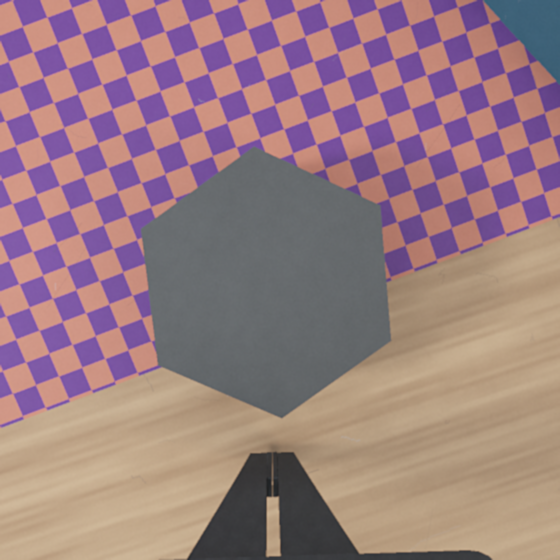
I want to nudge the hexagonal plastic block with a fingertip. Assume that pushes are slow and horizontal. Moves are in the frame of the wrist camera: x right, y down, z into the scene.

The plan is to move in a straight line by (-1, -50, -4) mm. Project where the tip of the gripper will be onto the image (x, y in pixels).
(270, 332)

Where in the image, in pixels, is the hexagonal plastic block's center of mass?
(268, 280)

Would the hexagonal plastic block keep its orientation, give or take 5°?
Yes.
